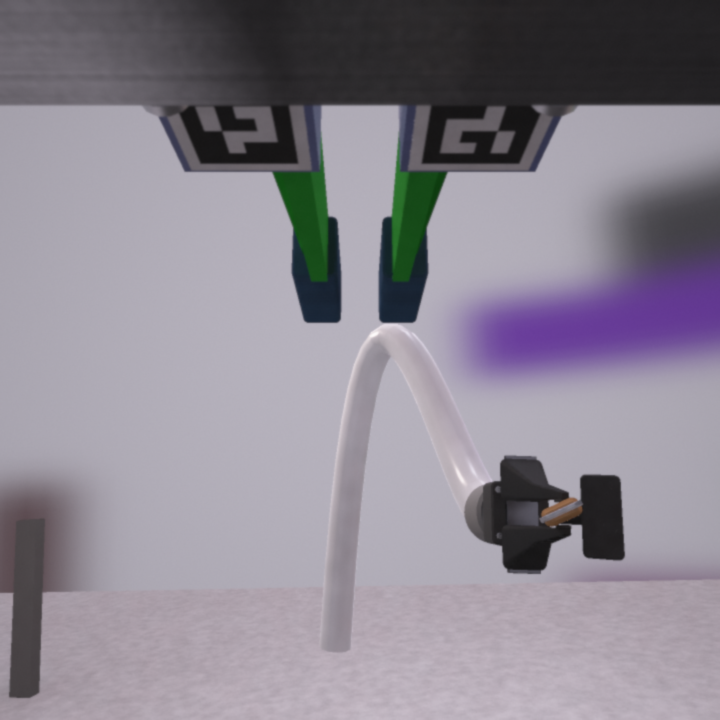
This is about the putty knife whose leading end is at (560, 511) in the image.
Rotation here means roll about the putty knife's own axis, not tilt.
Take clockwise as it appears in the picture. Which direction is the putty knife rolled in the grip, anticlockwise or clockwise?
anticlockwise
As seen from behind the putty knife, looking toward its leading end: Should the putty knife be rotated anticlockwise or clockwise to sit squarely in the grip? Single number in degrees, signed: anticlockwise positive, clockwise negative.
26
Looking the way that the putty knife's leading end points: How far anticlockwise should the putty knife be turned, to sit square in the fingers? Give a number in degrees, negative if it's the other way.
26
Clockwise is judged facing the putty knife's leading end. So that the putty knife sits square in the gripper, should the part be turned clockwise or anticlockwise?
clockwise
